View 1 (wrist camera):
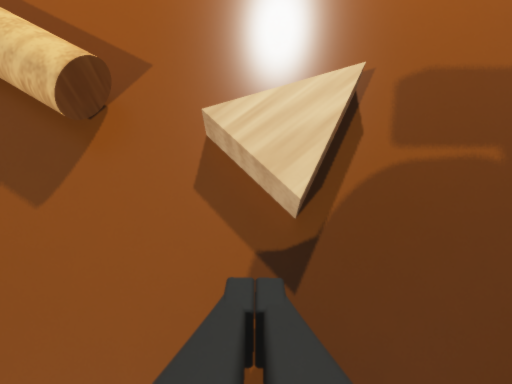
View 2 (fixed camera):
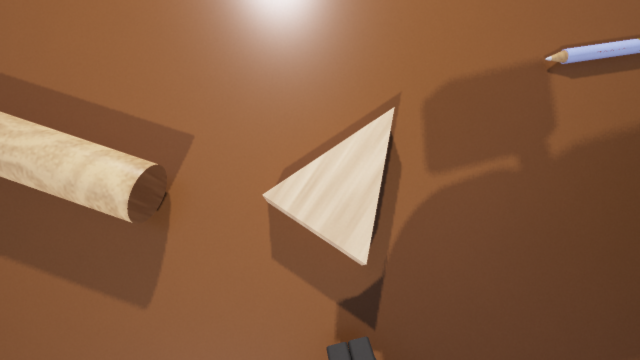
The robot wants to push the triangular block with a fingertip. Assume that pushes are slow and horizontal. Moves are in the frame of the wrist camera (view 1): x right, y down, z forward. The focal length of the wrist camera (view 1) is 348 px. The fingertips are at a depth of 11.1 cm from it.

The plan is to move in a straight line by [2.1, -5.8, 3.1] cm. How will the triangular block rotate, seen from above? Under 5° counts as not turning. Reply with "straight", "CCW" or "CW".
CCW

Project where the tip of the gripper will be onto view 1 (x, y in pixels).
[306, 136]

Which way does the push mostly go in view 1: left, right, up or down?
up

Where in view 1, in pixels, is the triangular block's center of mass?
[289, 131]

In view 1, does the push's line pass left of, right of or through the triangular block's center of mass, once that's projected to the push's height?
Right of it
